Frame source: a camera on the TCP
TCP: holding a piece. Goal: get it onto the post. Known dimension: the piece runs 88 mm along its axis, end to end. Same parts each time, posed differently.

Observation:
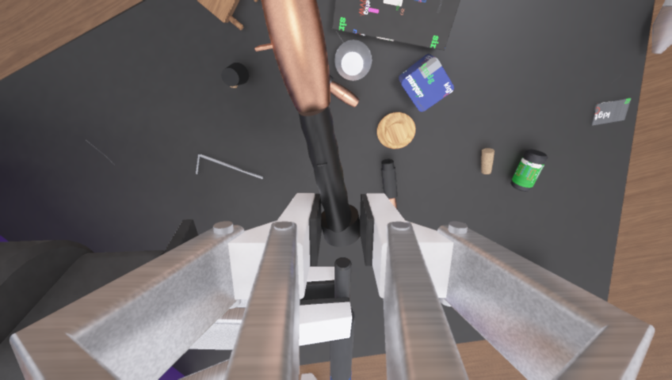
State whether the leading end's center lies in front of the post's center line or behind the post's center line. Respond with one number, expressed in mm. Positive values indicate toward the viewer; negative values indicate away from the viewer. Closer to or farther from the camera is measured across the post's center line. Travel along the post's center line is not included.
-5
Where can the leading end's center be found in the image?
(342, 233)
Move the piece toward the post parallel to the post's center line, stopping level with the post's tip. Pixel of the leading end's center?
(342, 254)
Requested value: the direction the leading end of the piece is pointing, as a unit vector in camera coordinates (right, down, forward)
[0.16, 0.81, 0.56]

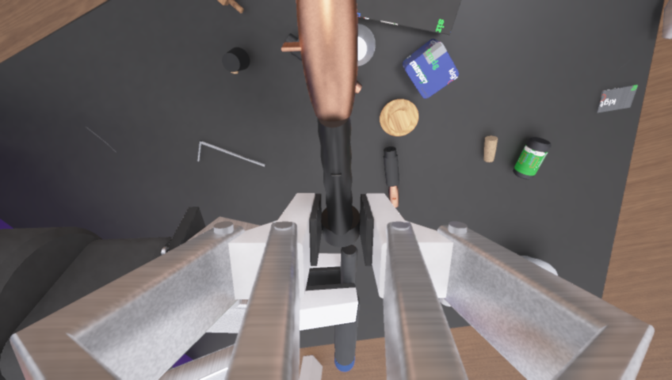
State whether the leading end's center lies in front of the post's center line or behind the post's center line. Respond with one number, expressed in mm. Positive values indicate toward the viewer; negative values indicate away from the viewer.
-2
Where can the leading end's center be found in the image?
(341, 232)
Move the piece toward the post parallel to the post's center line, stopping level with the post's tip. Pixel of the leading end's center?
(341, 245)
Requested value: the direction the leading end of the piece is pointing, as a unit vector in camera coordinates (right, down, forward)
[0.03, 0.75, 0.66]

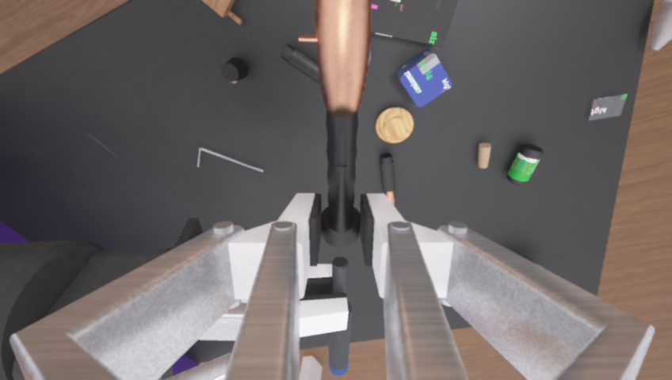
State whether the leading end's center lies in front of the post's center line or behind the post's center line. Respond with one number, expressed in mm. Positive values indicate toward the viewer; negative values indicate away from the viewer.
0
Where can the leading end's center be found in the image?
(340, 233)
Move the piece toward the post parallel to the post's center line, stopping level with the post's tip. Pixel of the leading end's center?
(340, 262)
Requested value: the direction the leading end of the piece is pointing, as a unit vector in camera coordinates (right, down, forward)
[-0.02, 0.80, 0.59]

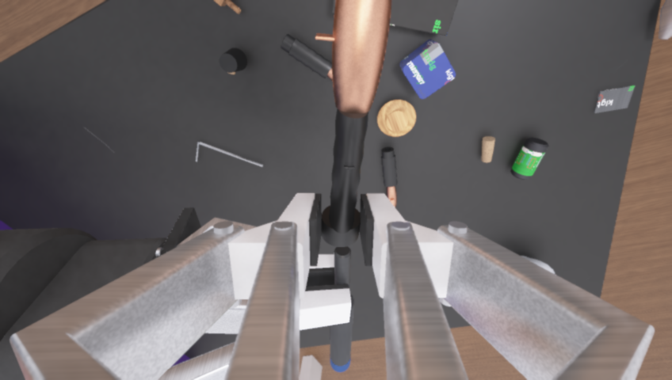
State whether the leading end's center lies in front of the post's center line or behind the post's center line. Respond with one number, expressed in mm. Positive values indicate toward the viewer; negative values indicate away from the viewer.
-1
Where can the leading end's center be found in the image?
(339, 233)
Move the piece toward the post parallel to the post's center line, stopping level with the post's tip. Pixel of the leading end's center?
(339, 248)
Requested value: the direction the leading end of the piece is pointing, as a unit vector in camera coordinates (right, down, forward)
[-0.09, 0.80, 0.59]

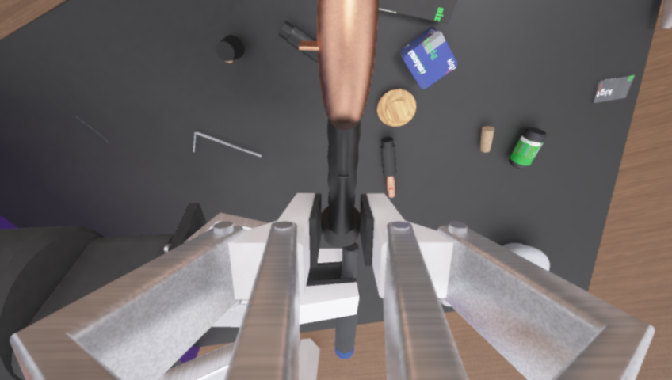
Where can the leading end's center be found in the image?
(340, 231)
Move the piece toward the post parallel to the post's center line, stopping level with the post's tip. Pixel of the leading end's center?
(340, 245)
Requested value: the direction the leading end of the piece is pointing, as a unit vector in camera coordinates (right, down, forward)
[-0.04, 0.74, 0.67]

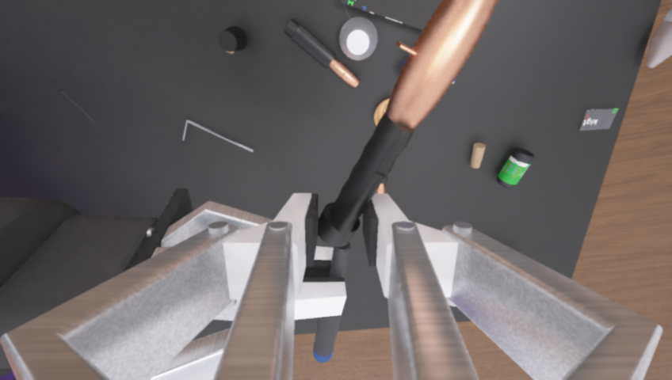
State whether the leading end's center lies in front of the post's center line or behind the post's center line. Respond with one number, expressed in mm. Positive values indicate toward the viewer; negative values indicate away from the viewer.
1
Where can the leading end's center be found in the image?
(332, 231)
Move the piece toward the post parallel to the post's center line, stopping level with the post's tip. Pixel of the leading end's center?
(331, 244)
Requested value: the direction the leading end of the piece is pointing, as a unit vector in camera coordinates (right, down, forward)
[-0.41, 0.73, 0.55]

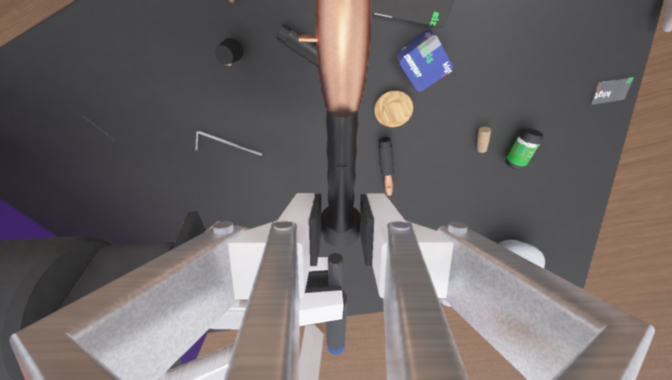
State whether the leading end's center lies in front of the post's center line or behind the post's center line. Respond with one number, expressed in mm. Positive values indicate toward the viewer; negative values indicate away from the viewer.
2
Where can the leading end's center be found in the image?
(340, 233)
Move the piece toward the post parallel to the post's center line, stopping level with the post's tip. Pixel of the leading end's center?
(340, 262)
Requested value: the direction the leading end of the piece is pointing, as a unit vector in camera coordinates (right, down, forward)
[-0.02, 0.80, 0.59]

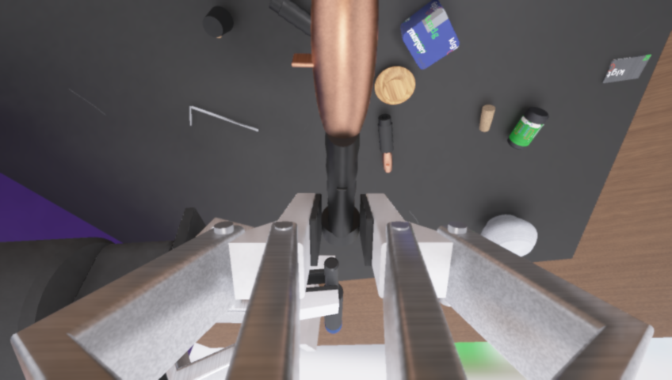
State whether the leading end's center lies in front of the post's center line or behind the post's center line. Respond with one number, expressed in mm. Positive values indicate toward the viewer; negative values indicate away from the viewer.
-3
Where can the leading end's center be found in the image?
(340, 230)
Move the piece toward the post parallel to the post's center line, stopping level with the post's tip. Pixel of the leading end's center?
(339, 258)
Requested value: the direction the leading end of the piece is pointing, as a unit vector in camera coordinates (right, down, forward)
[-0.03, 0.65, 0.76]
